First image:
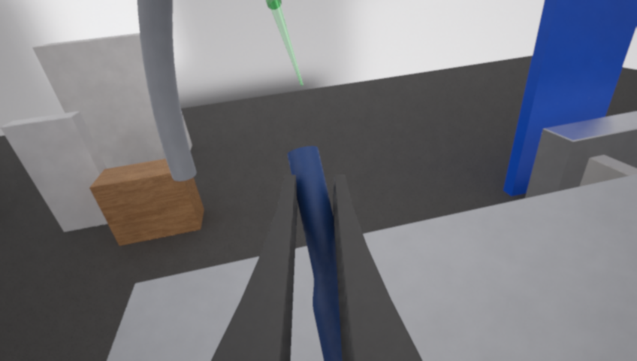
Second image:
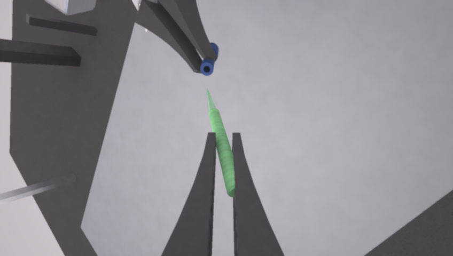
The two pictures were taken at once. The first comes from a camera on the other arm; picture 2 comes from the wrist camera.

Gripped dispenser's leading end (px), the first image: (302, 85)
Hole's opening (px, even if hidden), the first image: (302, 151)
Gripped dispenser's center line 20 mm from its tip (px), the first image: (289, 47)
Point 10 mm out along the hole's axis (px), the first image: (297, 127)
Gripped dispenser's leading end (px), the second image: (207, 88)
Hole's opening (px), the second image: (206, 69)
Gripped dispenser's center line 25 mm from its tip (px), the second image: (210, 100)
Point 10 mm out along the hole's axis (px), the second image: (206, 72)
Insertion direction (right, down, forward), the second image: [0.00, -0.49, 0.87]
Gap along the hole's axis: 29.6 mm
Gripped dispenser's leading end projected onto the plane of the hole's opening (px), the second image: (209, 77)
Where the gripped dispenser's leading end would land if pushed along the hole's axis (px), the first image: (317, 151)

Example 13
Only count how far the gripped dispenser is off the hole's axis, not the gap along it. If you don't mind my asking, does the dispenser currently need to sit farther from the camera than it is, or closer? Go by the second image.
closer

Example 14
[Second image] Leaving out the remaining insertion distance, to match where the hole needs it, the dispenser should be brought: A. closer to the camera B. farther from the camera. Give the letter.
A

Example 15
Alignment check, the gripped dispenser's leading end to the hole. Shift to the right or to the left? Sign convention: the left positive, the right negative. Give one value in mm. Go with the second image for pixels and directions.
4.0

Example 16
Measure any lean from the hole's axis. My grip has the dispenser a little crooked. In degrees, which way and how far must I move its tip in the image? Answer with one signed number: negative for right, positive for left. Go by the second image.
-9°

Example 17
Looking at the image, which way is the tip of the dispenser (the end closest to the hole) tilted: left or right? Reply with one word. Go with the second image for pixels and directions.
left

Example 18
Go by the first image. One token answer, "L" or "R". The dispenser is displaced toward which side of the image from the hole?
R
